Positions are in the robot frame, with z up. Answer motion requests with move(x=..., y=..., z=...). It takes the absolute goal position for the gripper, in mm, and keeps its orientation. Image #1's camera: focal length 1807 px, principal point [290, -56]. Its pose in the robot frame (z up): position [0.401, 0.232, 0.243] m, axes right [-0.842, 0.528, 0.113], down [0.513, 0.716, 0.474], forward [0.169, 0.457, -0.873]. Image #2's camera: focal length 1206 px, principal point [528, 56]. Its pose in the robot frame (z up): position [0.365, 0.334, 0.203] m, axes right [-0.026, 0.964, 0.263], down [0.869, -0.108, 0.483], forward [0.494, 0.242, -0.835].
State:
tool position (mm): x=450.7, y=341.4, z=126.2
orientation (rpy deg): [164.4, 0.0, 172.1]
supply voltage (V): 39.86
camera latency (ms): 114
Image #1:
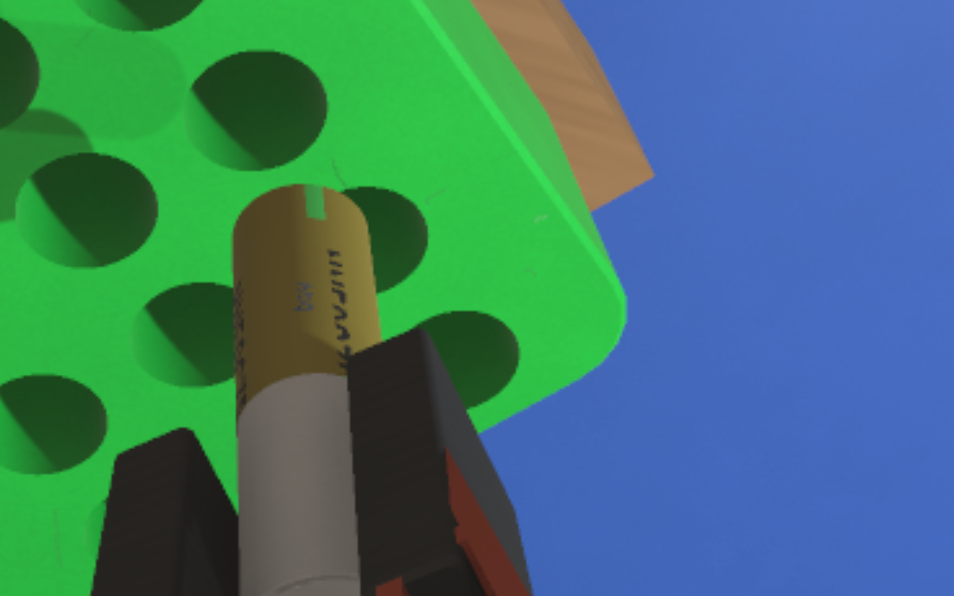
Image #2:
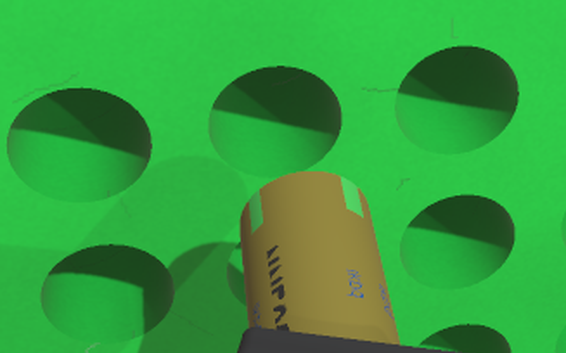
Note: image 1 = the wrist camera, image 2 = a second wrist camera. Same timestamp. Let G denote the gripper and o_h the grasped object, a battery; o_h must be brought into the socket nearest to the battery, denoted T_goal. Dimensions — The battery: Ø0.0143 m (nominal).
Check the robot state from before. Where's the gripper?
x=450.7, y=341.4, z=126.2
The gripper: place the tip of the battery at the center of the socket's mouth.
move(x=452.7, y=340.2, z=102.6)
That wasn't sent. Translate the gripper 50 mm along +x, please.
move(x=500.7, y=341.4, z=126.2)
